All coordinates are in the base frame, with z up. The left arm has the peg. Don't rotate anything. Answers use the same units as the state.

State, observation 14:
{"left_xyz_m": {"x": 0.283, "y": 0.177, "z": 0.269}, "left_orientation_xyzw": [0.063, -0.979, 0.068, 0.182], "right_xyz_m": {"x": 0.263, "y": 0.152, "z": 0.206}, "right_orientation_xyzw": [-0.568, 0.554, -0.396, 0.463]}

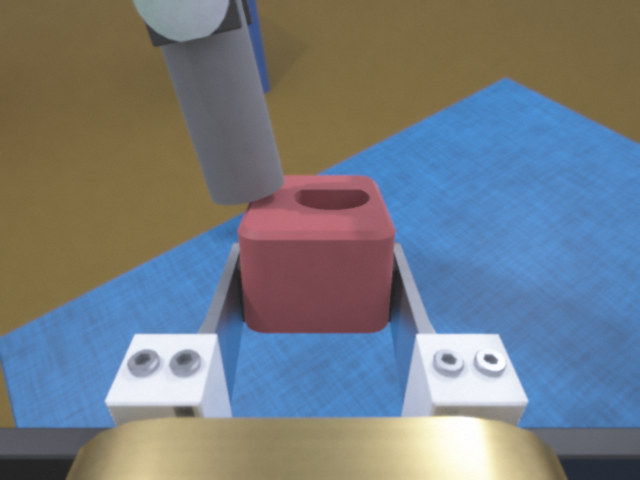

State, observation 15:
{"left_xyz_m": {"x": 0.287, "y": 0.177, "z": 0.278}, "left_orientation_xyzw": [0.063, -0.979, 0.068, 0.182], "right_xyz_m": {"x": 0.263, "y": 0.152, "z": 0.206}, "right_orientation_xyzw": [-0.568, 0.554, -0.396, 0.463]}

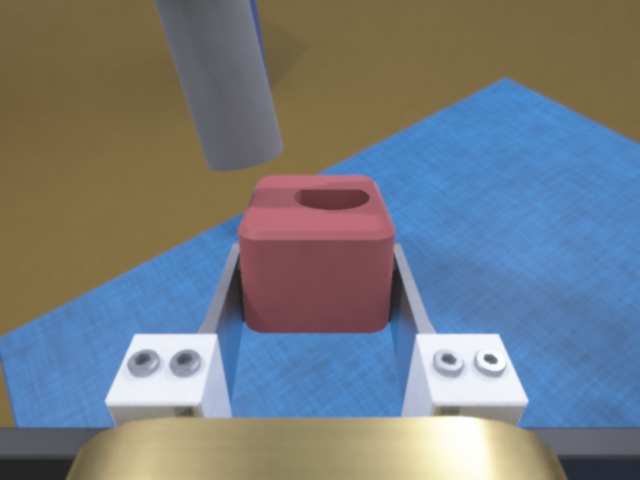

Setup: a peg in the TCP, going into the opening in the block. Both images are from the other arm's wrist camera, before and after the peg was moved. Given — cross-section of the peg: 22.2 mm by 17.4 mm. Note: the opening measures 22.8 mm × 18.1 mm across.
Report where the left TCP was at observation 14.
{"x": 0.283, "y": 0.177, "z": 0.269}
